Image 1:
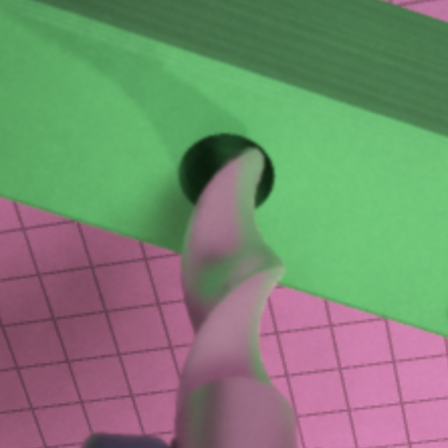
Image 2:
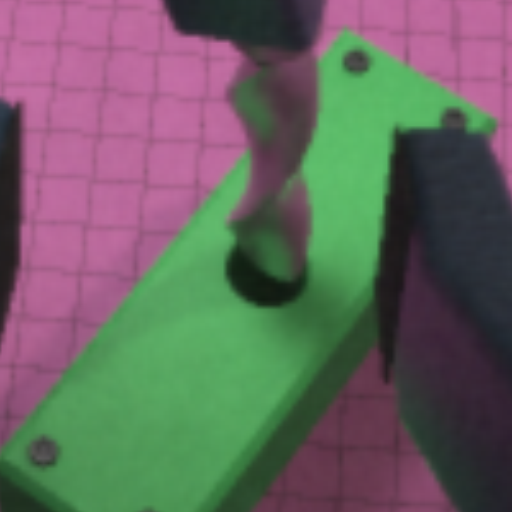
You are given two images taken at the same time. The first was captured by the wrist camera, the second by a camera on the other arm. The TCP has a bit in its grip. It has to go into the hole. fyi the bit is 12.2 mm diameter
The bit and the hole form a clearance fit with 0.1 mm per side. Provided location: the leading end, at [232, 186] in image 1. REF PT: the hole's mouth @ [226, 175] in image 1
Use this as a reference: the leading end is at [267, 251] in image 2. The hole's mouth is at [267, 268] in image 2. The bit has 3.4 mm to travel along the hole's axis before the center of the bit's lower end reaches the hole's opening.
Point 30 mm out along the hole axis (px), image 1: [210, 312]
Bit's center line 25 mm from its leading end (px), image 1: [233, 286]
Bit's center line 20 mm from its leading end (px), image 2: [269, 174]
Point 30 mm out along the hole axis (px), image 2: [284, 168]
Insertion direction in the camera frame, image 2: [0.00, 0.54, 0.84]
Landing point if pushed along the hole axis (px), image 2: [265, 262]
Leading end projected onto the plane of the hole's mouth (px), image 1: [233, 172]

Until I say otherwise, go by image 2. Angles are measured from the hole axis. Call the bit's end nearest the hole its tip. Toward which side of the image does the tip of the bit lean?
Right

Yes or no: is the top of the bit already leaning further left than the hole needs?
yes

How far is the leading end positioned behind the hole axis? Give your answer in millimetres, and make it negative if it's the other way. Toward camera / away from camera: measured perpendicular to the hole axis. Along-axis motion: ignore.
1

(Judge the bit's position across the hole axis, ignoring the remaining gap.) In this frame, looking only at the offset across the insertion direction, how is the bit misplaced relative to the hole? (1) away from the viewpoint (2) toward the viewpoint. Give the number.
1

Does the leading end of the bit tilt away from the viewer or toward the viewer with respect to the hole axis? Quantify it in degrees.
4 degrees toward
